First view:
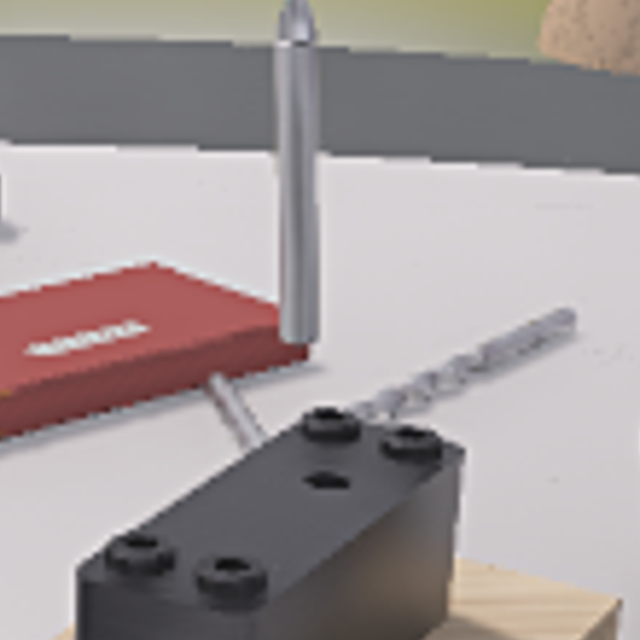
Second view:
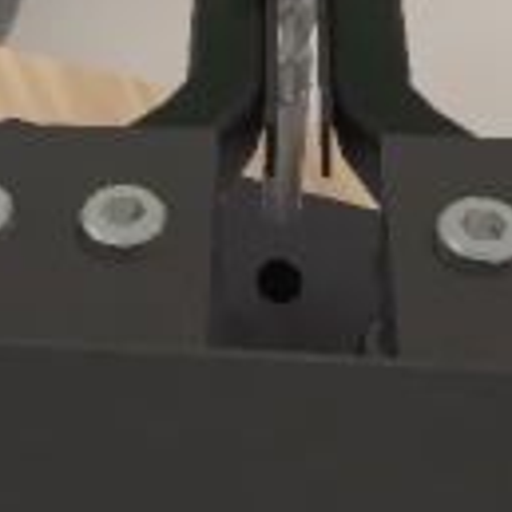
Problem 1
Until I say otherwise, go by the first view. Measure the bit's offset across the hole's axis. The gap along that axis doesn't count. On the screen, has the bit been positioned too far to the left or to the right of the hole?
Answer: It has been positioned too far to the left.

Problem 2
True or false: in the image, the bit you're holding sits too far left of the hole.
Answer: True

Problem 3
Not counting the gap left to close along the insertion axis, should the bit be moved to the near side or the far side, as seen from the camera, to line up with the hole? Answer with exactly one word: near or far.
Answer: near

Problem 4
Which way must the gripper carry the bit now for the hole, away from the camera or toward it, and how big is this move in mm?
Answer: Toward the camera, 1 mm.

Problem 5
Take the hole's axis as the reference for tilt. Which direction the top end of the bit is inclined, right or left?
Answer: It is inclined to the left.

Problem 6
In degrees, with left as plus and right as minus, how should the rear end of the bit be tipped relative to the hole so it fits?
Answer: -4°

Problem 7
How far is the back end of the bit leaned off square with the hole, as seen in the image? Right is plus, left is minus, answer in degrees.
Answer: -4°

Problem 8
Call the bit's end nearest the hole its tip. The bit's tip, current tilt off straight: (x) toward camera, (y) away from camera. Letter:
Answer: x

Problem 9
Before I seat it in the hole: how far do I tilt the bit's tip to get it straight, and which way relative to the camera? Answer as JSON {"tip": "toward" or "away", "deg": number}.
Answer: {"tip": "away", "deg": 3}
